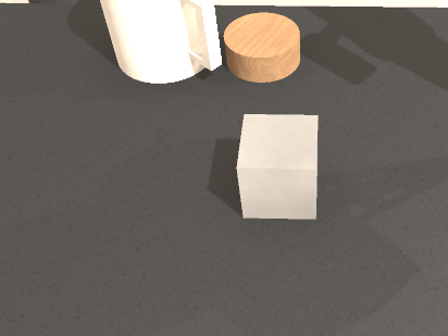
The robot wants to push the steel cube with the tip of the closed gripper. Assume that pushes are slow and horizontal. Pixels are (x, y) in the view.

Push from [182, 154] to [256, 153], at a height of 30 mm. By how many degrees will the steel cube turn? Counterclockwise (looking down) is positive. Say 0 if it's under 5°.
-9
